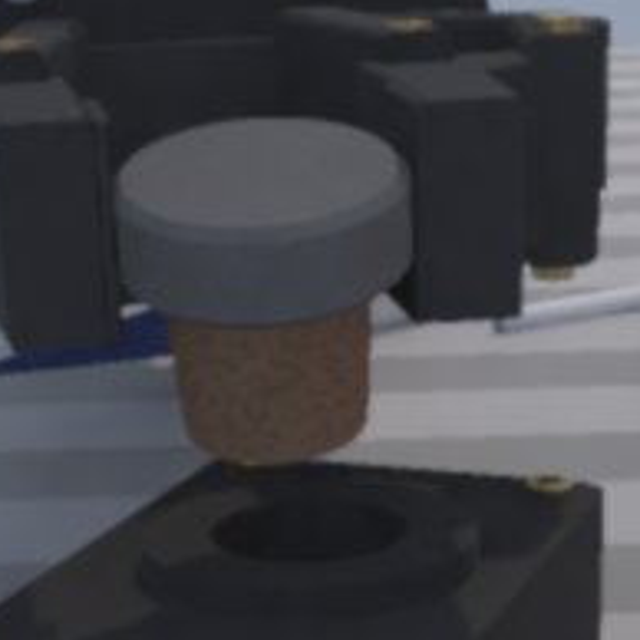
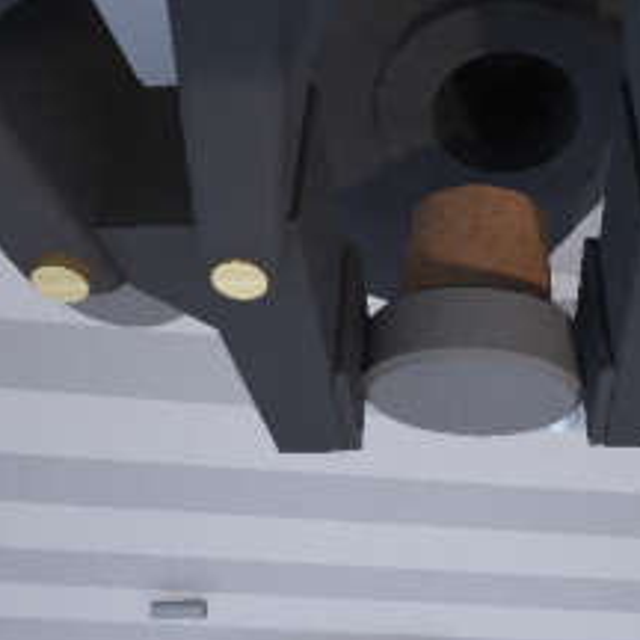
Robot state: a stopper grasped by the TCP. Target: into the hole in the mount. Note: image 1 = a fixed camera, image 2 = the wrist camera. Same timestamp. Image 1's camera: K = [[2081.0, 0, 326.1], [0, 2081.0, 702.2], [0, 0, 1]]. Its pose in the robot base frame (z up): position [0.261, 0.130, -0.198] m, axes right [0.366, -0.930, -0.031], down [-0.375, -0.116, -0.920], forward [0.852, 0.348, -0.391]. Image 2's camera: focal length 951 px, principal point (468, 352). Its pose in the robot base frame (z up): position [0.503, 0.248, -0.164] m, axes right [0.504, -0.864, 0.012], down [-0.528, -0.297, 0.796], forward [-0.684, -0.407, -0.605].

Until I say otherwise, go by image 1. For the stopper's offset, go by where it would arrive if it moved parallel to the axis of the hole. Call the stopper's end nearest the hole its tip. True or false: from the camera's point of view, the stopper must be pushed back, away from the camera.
True
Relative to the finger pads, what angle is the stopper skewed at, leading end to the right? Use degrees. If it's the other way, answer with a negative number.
3
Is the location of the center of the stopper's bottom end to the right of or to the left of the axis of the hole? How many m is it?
left, 0.0027 m
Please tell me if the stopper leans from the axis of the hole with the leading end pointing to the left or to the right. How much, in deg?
right, 1°
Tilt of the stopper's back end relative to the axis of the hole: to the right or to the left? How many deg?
left, 1°
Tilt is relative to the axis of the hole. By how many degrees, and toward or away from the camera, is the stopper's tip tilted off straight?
13 degrees, away from the camera.
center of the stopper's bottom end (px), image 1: (276, 418)
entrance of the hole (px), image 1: (309, 529)
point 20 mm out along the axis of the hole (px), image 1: (301, 325)
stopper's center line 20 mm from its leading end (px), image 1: (261, 212)
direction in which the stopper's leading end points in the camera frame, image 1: [0.05, 0.80, 0.59]
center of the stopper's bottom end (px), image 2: (479, 223)
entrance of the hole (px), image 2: (505, 116)
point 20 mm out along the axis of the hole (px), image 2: (511, 228)
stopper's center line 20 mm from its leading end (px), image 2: (473, 371)
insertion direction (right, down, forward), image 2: [-0.01, -0.80, 0.61]
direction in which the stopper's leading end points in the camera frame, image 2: [0.04, -0.91, 0.41]
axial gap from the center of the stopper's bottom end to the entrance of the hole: 0.0130 m
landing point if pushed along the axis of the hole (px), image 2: (477, 154)
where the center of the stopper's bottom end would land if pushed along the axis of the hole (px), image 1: (282, 552)
